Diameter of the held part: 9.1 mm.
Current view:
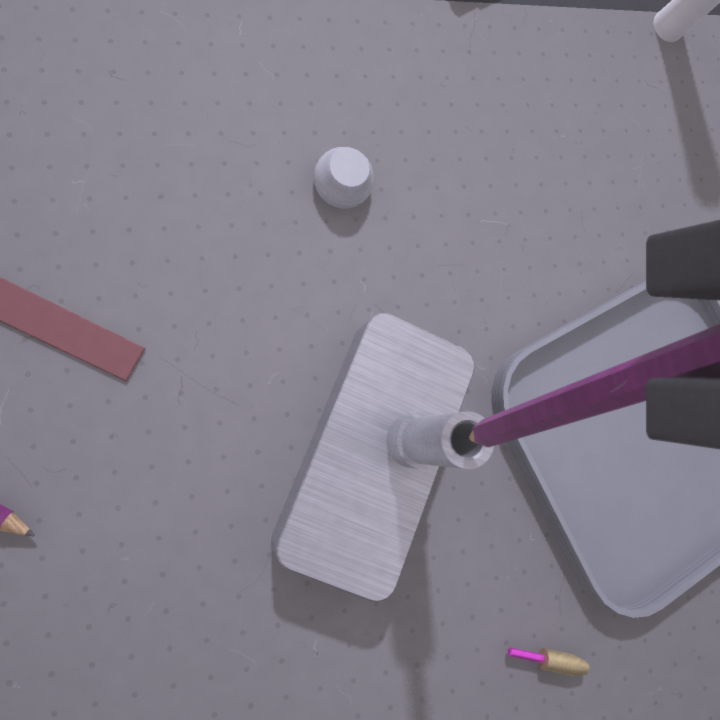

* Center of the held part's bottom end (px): [469, 438]
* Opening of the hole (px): [468, 440]
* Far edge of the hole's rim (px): [484, 439]
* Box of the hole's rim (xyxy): [451, 422, 484, 457]
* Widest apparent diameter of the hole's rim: 35 px
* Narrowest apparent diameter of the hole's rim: 32 px
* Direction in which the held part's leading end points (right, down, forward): [-0.24, 0.26, 0.93]
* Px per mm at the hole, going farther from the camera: 2.7
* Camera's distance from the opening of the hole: 21.1 cm
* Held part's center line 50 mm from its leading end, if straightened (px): [550, 437]
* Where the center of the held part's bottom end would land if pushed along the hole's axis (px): [467, 438]
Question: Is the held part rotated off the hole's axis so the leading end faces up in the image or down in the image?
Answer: Down
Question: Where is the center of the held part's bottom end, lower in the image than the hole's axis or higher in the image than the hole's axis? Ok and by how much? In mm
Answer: 0 mm
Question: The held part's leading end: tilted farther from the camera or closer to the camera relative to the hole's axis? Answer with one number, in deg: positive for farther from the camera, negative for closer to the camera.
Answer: 0
